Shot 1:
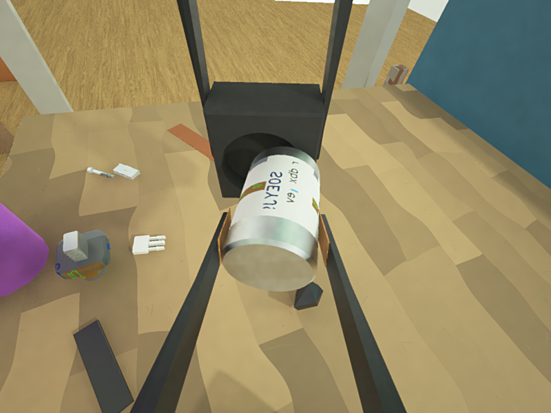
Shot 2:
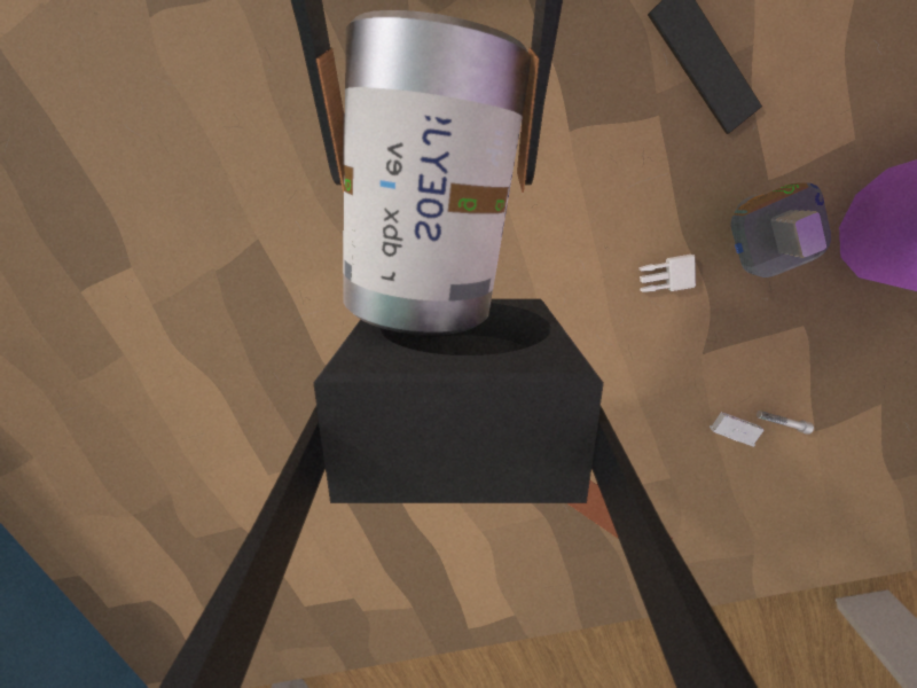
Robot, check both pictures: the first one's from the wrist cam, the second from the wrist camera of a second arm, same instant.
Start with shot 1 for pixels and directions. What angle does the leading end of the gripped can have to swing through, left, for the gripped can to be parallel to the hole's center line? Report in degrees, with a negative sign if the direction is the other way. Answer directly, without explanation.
+7

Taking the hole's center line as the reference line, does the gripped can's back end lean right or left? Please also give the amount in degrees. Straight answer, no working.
7° left

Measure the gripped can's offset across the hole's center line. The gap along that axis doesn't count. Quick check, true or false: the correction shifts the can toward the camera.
True

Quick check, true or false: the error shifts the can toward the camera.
False

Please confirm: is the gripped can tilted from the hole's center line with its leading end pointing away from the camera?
Yes

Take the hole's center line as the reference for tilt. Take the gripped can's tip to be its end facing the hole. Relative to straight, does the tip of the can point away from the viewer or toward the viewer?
away
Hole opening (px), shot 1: (261, 167)
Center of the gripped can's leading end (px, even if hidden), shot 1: (284, 174)
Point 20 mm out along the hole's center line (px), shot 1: (260, 186)
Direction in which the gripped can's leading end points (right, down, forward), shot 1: [0.14, -0.72, 0.68]
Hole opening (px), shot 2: (465, 323)
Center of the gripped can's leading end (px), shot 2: (417, 307)
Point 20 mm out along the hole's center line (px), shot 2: (465, 269)
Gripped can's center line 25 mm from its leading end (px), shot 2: (423, 239)
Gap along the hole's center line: 0.0056 m
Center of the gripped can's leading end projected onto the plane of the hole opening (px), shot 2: (417, 321)
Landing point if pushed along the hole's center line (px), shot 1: (284, 170)

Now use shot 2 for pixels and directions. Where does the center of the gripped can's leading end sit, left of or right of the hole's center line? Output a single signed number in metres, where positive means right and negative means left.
-0.0178
